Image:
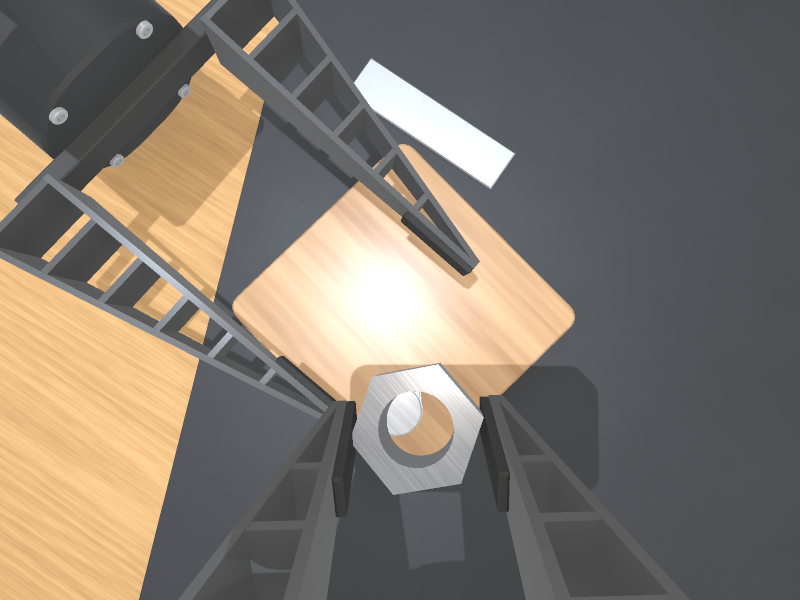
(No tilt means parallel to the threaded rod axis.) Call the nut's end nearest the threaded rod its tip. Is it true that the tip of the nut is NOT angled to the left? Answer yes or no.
yes
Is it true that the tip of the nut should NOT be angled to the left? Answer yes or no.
no
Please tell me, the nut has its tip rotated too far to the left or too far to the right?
Too far to the right.
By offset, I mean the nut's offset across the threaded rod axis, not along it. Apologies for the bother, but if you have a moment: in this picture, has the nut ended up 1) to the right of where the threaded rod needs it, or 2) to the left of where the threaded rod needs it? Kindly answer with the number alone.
1
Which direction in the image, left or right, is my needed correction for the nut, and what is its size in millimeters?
Left, 7 mm
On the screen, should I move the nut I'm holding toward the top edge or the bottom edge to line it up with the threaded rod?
bottom
